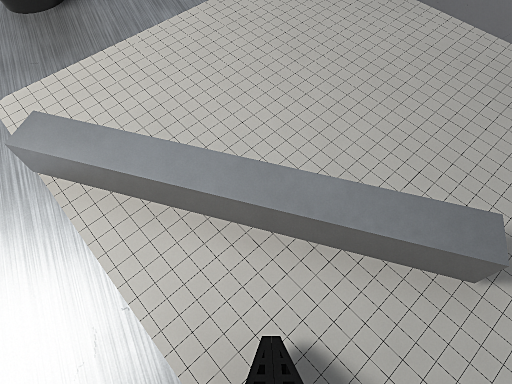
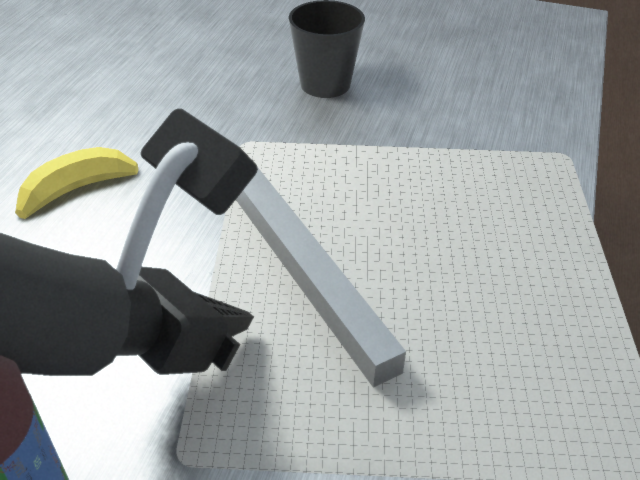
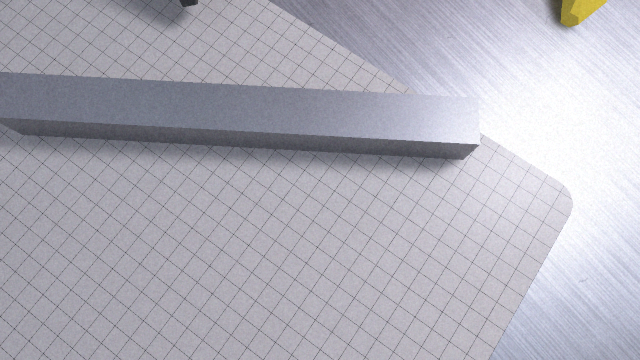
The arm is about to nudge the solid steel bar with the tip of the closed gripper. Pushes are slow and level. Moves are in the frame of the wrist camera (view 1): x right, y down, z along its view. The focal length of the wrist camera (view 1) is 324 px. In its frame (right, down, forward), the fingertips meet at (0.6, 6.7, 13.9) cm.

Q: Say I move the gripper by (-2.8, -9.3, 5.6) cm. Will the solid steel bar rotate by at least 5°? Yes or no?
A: No
